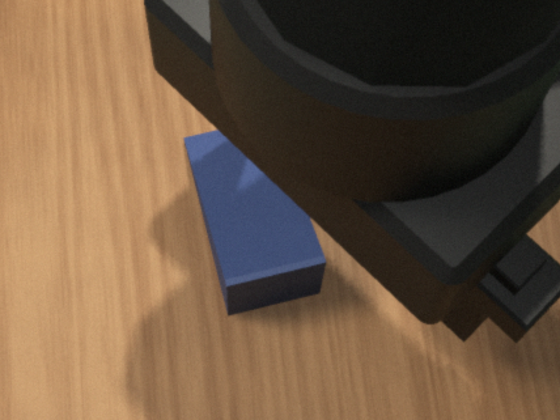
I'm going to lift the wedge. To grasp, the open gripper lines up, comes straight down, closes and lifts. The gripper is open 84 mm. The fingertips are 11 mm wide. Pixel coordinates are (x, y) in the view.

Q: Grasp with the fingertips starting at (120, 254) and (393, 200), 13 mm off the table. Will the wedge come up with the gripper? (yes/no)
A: yes
